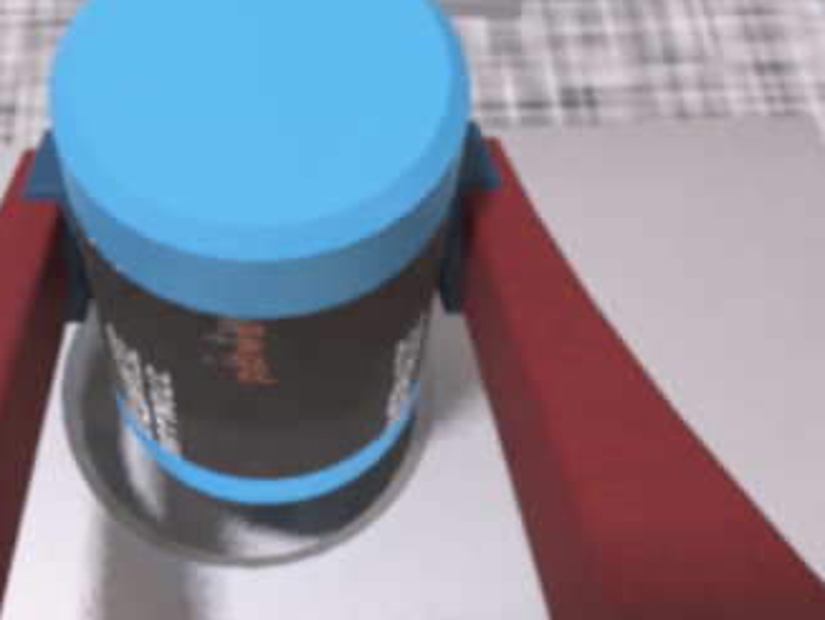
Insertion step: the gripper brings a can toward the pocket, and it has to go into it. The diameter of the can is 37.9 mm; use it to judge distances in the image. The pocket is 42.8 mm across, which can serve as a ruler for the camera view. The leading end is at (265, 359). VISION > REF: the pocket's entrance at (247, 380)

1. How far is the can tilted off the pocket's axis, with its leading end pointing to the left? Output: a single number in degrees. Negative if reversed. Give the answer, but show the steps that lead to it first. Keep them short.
Leading end at (265, 359)
50 mm back along its center line: (259, 122)
If it were straight, that would be at (259, 122)
The difference has a component of 0.0 px to the right
At about 10.63 px/mm, that's 0.0 / 10.63 = 0.0 mm
Its rear end leans asin(0.0 / 50) = 0° that way
Answer: 0
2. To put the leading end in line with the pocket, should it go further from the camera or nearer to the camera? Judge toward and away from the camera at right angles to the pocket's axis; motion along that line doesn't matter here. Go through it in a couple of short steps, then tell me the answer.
Leading end at (265, 359), pocket at (247, 380)
Gap along the axis ≈ 2.2 mm
Pushed straight in, it lands at (266, 367)
Its miss has a component of 12.3 px further from the camera
Scale that way ≈ 7.33 px/mm
Offset = 12.3 / 7.33 = 1.7 mm
Answer: nearer
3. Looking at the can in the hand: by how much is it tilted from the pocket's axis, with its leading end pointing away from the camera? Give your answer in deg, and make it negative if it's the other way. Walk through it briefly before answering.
Leading end at (265, 359)
50 mm back along its center line: (259, 122)
If it were straight, that would be at (259, 122)
The difference has a component of 0.0 px nearer to the camera
At about 8.57 px/mm, that's 0.0 / 8.57 = 0.0 mm
Its rear end leans asin(0.0 / 50) = 0° that way
Answer: 0
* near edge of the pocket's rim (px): (253, 551)
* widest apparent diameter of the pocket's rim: 342 px
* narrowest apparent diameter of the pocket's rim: 314 px
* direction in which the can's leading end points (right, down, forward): [0.03, 0.60, 0.80]
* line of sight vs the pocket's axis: 25°
